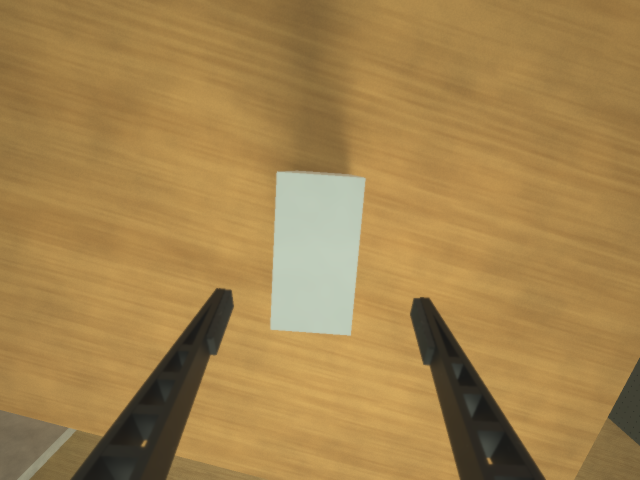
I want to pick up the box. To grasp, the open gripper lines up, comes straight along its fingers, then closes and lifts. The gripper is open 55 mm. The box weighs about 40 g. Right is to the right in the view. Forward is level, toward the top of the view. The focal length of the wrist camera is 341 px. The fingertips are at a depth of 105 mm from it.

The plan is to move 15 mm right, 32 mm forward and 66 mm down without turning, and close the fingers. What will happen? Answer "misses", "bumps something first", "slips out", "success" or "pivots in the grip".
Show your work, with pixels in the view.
Open fingertips: (297, 183) and (412, 188)
Their height above the table: 42 mm
Way in: a finger hits the box at (276, 238).
Answer: bumps something first
